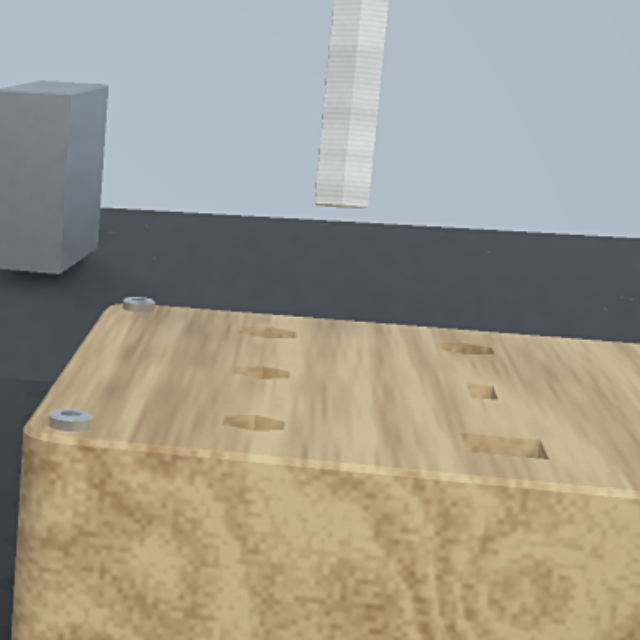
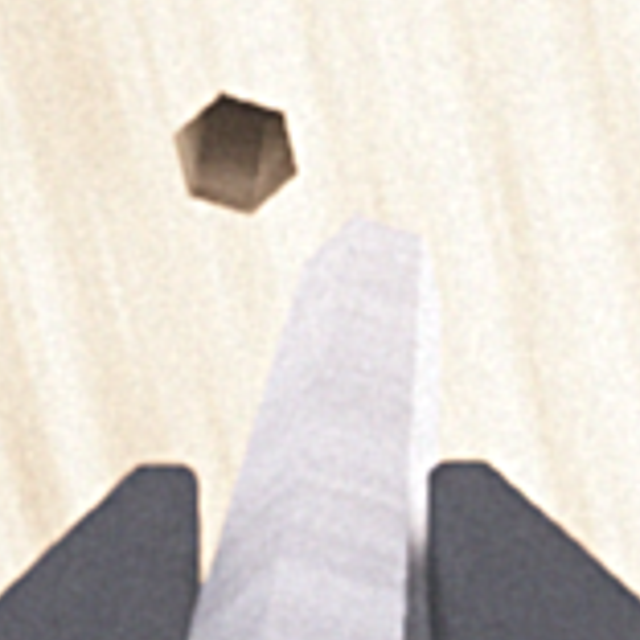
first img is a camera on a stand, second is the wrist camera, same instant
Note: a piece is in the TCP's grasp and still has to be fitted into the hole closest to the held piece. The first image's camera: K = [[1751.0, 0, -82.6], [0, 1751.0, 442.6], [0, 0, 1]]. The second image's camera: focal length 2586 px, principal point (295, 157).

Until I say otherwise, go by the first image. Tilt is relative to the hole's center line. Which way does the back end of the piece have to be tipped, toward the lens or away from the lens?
Toward the lens
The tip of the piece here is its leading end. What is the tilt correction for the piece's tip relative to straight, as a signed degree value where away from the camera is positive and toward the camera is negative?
+7°
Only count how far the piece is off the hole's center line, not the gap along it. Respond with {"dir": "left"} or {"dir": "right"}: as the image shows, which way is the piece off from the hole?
{"dir": "right"}
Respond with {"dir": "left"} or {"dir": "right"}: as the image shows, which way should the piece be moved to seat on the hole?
{"dir": "left"}
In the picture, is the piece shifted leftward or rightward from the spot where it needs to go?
It's shifted rightward.
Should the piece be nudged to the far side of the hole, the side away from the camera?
Yes
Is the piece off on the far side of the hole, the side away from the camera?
No
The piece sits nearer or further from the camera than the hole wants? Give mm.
Nearer, 2.5 mm.
